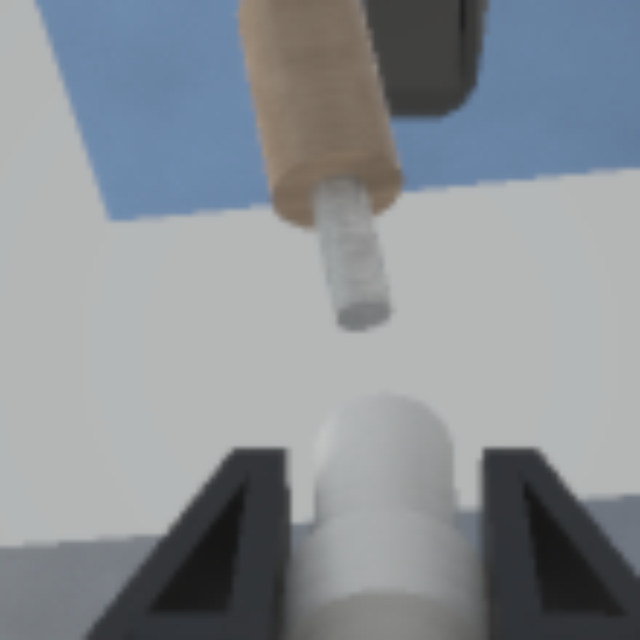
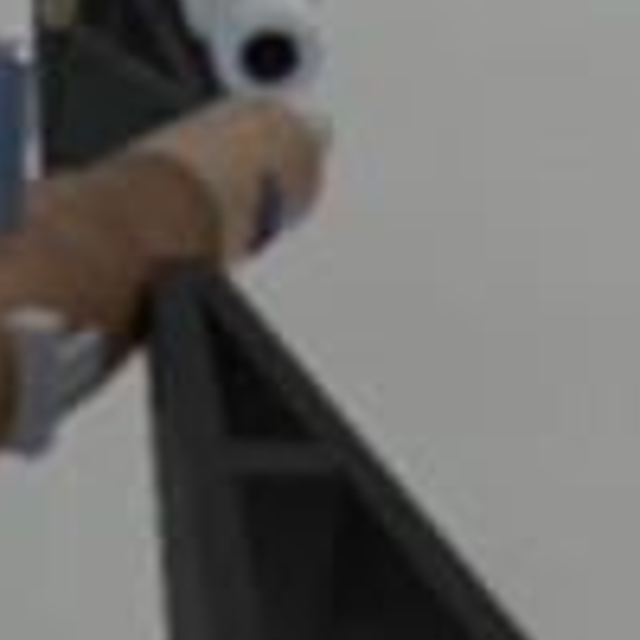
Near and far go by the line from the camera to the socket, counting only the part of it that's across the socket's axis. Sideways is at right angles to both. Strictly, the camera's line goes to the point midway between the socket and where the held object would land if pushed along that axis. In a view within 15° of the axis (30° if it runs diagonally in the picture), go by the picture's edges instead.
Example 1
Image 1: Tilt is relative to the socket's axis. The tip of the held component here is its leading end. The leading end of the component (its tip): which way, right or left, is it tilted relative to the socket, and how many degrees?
Right, 11°

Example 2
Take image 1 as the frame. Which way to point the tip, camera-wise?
Toward the camera.

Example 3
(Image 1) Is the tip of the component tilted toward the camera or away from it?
away

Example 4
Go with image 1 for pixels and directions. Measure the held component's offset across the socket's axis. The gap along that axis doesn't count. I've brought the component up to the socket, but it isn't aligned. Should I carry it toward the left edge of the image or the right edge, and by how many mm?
The right edge, 1.5 mm

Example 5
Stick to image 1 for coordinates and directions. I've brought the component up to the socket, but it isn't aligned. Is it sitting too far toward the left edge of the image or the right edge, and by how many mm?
The left edge, 1.5 mm
